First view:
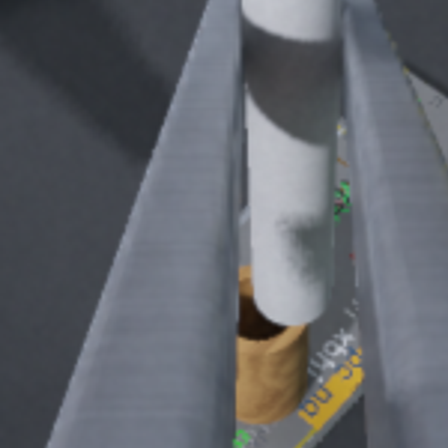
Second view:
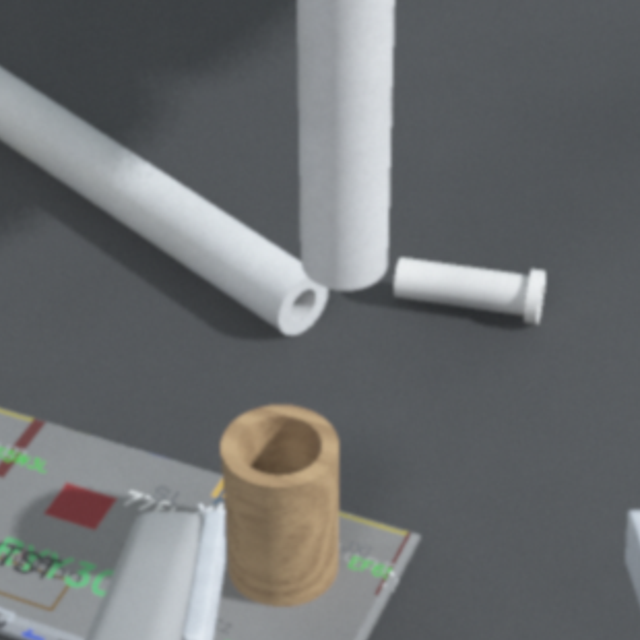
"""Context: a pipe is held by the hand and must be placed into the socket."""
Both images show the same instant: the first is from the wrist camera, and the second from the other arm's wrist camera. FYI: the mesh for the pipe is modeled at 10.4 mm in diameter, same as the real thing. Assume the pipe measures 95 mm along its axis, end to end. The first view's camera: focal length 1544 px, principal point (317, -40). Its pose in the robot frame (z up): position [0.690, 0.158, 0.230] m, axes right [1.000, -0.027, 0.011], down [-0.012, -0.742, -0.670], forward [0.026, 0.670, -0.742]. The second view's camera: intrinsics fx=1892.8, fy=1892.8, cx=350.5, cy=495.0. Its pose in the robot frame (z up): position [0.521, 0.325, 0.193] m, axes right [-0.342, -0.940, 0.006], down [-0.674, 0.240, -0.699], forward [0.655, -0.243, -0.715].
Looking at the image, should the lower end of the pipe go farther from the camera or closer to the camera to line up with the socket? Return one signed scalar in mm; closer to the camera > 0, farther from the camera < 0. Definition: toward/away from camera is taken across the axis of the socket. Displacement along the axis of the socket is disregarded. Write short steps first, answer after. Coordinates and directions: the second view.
The second view: tip at (344, 262), socket at (279, 445)
The first view: tip at (292, 290), socket at (258, 308)
Let g be the gap along the axis, d the offset away from the second view's camera, and s the offset to the right in the second view
s ≈ 8.3 mm
In the second view it looks 21.9 mm out along the axis: 0.72 g + 0.7 d - 0.02 s = 21.9
In the first view it looks 4.6 mm across the axis (right is positive): 0.94 d - 0.35 s = 4.6
Solving: g = 22.9 mm, d = 8.0 mm
Answer: 8.0
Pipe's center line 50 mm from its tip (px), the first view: (292, 53)
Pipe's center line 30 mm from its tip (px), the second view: (345, 48)
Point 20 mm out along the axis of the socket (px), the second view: (276, 325)
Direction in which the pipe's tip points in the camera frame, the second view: [-0.01, 0.70, 0.72]
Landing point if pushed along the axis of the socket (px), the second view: (343, 401)
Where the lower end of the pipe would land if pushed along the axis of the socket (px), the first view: (292, 372)
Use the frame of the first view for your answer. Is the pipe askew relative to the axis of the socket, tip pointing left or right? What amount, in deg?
0°
